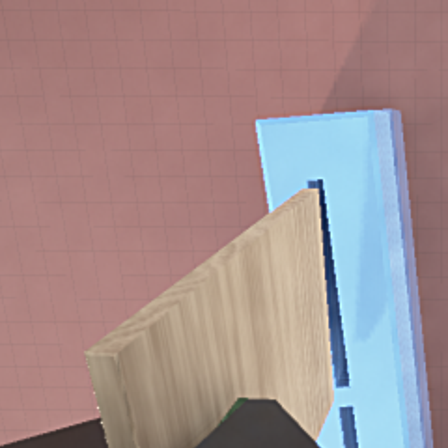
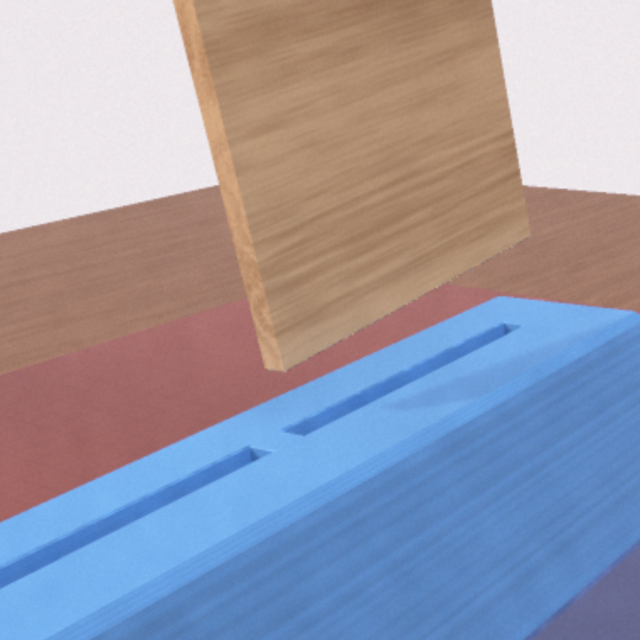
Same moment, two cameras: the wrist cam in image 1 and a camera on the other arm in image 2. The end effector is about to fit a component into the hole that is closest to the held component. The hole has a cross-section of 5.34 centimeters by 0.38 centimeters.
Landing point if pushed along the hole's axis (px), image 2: [415, 371]
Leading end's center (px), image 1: [320, 301]
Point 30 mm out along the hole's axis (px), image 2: [402, 154]
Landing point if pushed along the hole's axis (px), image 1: [329, 288]
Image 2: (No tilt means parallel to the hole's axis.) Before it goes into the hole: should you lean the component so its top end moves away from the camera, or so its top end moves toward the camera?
away
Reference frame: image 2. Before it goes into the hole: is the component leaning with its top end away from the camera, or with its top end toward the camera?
toward
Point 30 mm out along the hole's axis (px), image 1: [298, 333]
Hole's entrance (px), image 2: [415, 371]
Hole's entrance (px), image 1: [329, 288]
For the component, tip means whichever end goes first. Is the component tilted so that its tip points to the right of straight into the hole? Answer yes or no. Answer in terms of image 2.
yes
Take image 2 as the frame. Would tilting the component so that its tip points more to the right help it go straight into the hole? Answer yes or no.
no
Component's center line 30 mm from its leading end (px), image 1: [272, 373]
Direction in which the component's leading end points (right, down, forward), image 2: [0.17, 0.91, 0.37]
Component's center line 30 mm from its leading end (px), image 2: [365, 76]
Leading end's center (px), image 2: [411, 297]
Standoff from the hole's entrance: 10.7 mm
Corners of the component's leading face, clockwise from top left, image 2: [265, 370], [513, 236], [531, 236], [284, 372]
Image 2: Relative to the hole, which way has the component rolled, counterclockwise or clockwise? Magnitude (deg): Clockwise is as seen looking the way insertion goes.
Clockwise, 5.2°
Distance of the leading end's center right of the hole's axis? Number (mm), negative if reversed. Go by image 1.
0.0
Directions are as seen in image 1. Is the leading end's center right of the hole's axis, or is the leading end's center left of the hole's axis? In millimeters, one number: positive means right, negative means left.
0.0
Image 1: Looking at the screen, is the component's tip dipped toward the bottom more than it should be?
No
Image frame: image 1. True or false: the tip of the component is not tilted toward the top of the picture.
False
